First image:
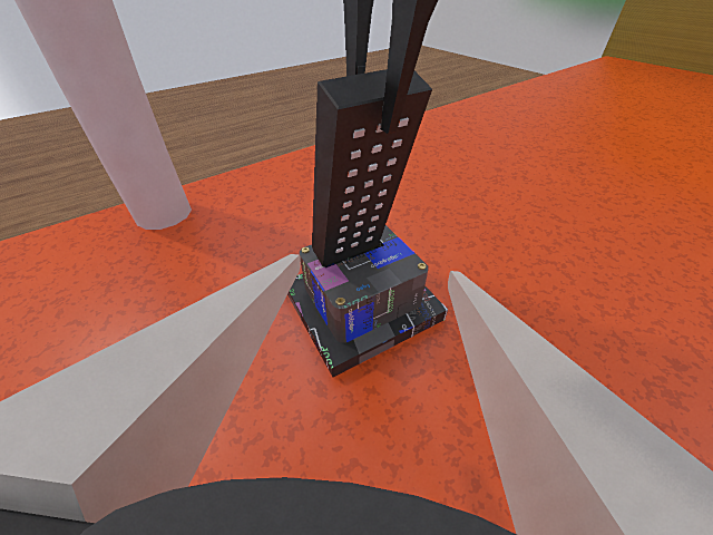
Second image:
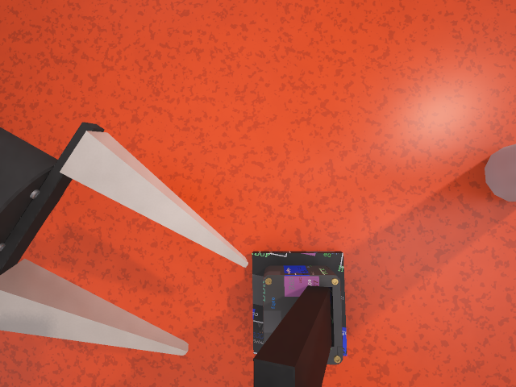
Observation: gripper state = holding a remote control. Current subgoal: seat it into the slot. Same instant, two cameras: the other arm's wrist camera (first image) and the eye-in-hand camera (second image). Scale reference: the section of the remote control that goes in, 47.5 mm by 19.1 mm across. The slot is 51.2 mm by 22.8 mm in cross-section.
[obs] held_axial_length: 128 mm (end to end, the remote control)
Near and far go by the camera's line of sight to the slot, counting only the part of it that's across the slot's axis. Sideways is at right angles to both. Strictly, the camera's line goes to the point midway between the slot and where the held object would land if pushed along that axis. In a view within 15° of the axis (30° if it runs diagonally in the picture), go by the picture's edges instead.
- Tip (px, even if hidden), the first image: (345, 247)
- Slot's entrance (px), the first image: (349, 247)
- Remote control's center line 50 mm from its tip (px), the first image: (353, 203)
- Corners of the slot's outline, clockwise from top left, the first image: (312, 250), (369, 229), (384, 245), (325, 268)
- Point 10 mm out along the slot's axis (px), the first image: (348, 237)
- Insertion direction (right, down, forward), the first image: [0.01, 0.72, 0.70]
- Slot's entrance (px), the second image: (320, 316)
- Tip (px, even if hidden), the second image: (319, 313)
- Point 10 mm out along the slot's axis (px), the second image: (322, 321)
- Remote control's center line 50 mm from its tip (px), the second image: (308, 339)
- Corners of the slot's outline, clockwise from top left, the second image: (306, 287), (332, 287), (334, 346), (308, 346)
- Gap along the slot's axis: 3.0 mm
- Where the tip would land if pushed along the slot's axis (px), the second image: (319, 312)
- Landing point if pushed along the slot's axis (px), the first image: (345, 250)
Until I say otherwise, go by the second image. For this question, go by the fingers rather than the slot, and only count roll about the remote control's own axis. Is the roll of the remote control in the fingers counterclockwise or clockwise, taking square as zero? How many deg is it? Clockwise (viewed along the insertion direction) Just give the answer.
0°
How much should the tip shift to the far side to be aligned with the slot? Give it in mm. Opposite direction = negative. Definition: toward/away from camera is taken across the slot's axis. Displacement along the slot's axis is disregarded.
+3.6
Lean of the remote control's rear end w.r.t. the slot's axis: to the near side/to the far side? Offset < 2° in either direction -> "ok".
Near side
